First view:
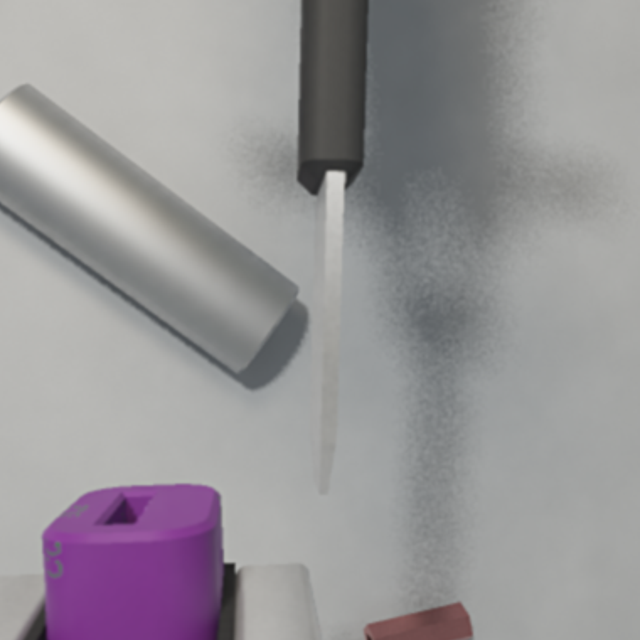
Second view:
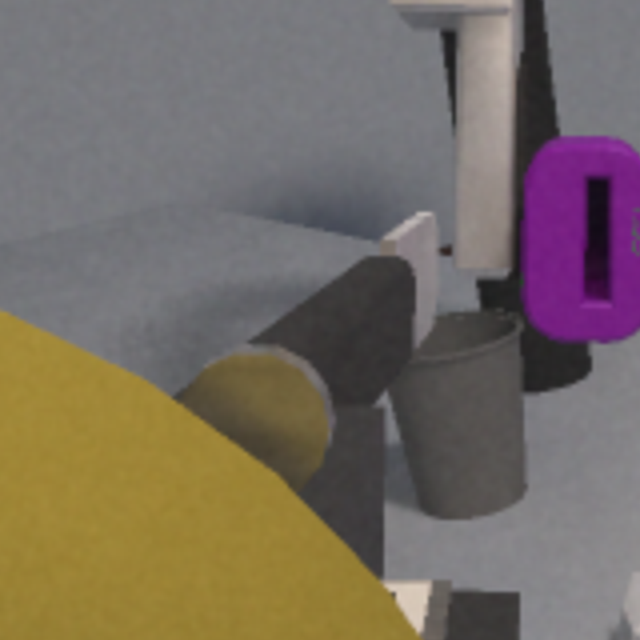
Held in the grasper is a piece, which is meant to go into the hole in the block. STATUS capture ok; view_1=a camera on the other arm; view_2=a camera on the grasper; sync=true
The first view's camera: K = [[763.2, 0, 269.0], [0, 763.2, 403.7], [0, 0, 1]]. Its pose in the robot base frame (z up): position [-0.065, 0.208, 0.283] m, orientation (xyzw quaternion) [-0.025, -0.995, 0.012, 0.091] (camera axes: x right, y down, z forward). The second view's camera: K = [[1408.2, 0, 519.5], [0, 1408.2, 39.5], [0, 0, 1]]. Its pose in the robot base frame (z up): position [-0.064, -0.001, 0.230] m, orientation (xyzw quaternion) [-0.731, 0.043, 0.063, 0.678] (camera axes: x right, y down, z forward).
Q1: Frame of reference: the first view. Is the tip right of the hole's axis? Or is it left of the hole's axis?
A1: Right

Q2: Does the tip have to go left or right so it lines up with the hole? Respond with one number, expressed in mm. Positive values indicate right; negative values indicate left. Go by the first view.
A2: -25.8

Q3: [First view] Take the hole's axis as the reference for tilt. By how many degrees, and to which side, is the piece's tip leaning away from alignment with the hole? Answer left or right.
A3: 3 degrees, left

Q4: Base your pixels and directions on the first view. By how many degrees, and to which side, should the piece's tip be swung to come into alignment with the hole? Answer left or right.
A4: 3 degrees, right

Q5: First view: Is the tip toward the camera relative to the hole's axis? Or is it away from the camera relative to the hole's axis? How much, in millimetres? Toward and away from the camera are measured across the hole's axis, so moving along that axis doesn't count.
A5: 2.7 mm away

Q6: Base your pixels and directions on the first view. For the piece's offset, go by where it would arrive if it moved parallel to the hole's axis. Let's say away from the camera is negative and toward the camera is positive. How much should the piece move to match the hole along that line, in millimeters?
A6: +2.7 mm

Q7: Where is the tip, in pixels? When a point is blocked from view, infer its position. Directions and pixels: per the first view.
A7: [320, 488]

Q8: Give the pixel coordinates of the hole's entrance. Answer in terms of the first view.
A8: [128, 506]

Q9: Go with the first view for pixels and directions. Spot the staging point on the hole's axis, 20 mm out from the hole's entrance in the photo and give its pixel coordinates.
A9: [120, 354]

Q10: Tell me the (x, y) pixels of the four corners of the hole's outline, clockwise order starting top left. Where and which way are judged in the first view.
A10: [125, 492], [152, 491], [131, 523], [98, 524]

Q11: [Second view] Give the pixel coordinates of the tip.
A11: [434, 261]

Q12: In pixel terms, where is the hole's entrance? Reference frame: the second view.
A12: [597, 240]

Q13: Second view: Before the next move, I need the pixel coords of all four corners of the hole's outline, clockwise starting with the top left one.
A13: [585, 178], [610, 178], [609, 303], [584, 302]

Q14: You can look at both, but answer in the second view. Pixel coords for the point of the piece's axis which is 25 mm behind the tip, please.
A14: [407, 288]

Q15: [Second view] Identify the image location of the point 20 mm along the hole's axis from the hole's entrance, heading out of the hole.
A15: [600, 257]

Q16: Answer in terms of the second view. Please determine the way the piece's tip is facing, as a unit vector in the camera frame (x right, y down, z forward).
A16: [0.09, 0.01, 1.00]

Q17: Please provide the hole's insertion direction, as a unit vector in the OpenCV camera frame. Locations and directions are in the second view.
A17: [0.04, 0.02, 1.00]

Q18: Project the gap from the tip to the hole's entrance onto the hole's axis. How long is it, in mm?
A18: 0.6 mm

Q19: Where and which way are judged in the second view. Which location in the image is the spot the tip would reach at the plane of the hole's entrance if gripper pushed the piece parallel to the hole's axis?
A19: [435, 261]

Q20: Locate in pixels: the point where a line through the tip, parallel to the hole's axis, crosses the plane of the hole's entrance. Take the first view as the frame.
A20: [320, 493]

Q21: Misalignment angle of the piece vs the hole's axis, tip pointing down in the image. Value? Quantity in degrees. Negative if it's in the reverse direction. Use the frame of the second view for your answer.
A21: -1
